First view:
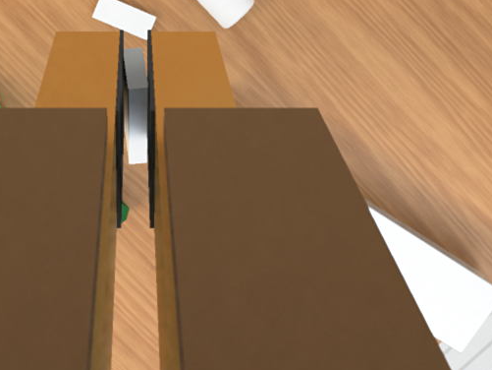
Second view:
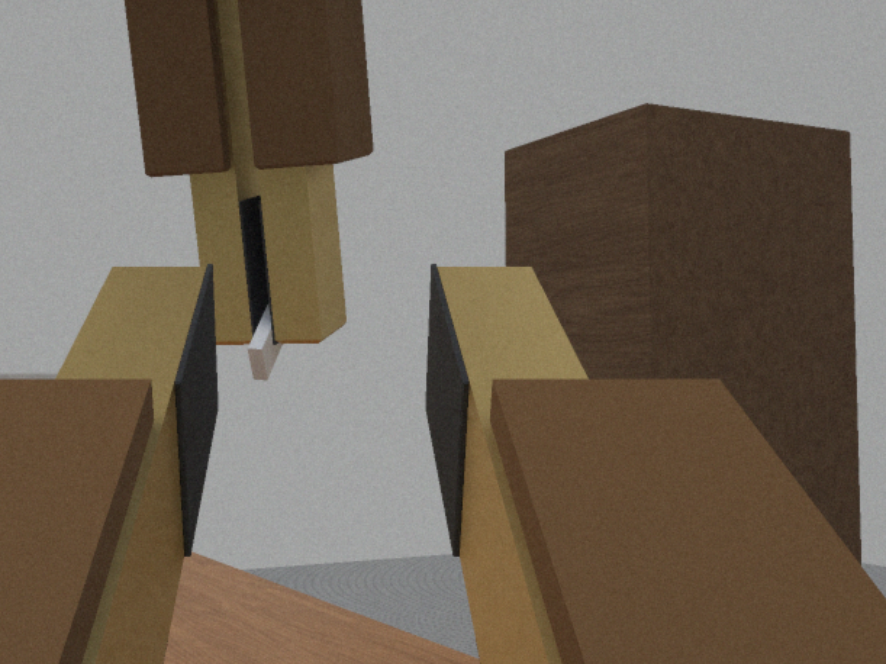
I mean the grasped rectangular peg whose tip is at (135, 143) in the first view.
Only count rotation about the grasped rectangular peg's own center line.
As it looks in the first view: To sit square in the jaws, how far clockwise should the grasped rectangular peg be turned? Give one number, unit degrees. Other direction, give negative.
6.2
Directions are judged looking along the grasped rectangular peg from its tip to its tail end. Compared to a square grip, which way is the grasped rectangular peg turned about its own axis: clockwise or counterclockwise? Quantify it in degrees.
6.2° clockwise
